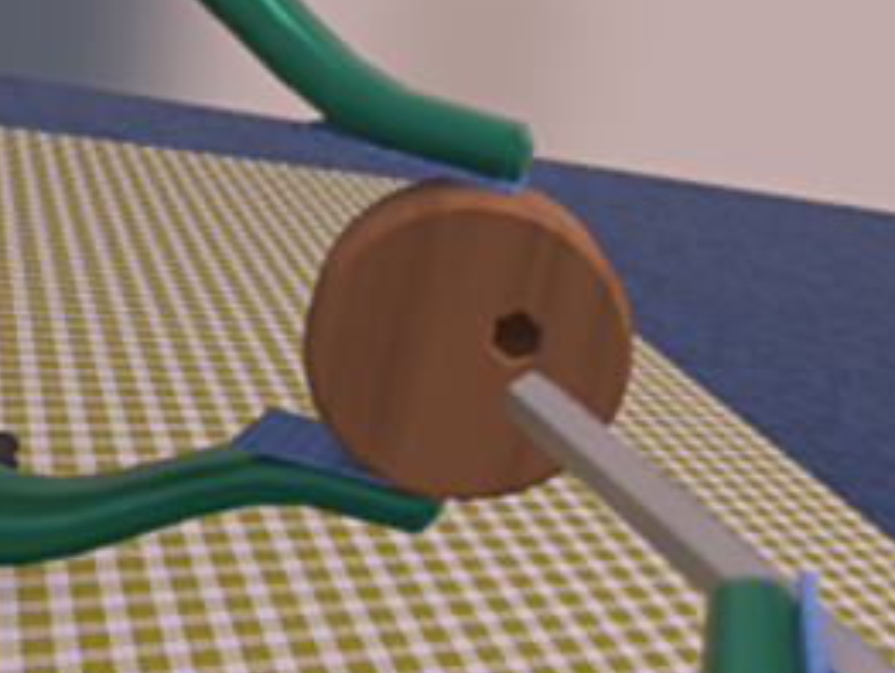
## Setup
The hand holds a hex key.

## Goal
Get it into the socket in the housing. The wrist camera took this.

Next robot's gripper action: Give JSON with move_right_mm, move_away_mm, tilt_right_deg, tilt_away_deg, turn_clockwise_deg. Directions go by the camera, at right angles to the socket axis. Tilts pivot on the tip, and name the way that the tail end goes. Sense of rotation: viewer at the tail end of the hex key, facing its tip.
{"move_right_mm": 0.8, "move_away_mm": 1.8, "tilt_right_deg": -21, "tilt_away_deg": -15, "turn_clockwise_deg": 7}

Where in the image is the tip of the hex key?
x=526, y=396

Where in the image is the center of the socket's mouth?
x=516, y=337

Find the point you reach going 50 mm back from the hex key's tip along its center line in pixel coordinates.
x=819, y=650

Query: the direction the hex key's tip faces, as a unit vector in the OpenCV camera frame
[-0.62, -0.41, 0.67]

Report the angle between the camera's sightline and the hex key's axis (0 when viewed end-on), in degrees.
40°

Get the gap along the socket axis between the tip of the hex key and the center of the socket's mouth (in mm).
26.4 mm

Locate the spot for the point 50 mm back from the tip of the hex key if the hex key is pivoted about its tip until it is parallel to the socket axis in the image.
x=592, y=631

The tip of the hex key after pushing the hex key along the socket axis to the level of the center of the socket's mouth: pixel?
x=507, y=327
